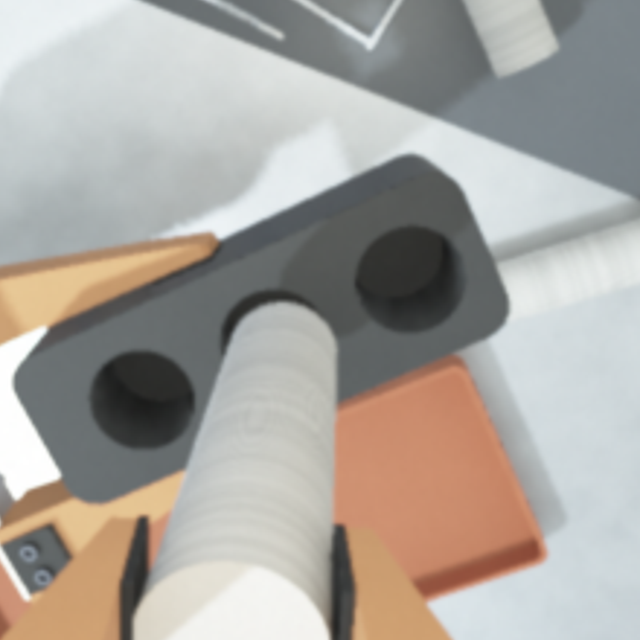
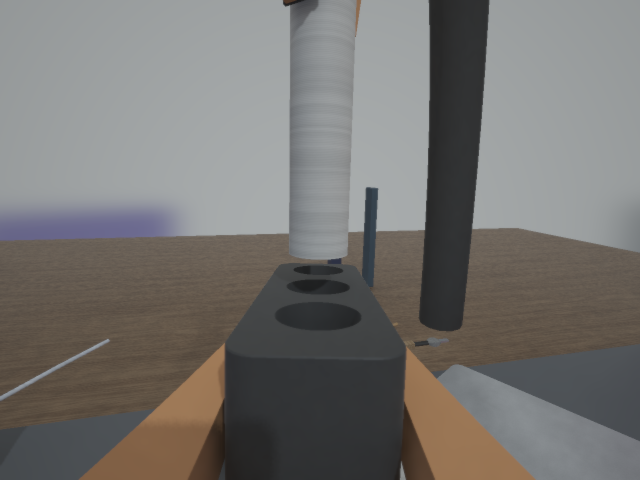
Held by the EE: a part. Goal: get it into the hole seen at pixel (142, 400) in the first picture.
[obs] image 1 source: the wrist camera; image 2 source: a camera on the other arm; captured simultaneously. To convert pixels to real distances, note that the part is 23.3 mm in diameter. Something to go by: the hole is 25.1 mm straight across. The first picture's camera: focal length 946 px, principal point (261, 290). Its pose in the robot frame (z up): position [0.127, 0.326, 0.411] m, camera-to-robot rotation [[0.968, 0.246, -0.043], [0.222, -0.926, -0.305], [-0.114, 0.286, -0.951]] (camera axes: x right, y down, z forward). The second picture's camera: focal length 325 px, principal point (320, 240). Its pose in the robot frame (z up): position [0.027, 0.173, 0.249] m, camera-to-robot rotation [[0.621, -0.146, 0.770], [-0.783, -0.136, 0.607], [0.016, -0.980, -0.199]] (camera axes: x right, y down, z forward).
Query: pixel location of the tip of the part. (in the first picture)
(283, 354)

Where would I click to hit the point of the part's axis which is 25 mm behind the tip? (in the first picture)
(275, 398)

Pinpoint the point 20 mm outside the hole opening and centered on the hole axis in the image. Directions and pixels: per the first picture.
(129, 434)

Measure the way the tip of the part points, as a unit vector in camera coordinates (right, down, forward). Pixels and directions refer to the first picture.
[0.08, -0.28, 0.96]

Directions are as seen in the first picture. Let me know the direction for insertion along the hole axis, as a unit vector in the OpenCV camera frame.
[0.02, -0.25, 0.97]

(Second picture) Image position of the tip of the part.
(318, 253)

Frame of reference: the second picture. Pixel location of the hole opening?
(318, 314)

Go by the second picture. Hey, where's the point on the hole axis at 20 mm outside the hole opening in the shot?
(319, 245)

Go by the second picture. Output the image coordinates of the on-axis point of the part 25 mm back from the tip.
(319, 189)

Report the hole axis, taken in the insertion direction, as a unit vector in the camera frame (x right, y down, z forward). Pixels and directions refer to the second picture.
[-0.02, 1.00, 0.10]

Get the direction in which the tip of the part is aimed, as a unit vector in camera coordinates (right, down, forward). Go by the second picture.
[-0.02, 0.99, 0.17]

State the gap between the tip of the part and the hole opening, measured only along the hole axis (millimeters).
12.9

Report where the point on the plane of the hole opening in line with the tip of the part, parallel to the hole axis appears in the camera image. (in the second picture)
(317, 284)

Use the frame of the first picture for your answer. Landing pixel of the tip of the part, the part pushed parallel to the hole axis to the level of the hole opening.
(282, 336)

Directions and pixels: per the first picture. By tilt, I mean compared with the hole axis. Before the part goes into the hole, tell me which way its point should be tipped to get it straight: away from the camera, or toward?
Away

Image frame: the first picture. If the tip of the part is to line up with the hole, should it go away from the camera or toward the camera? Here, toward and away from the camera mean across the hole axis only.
Away

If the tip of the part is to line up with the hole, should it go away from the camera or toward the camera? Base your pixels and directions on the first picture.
Away

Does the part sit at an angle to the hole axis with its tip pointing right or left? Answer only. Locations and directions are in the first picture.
Right

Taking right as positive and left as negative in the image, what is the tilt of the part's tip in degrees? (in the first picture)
3°

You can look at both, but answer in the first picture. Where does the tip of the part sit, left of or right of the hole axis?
Right

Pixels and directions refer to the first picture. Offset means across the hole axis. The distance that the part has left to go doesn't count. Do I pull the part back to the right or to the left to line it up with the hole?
left
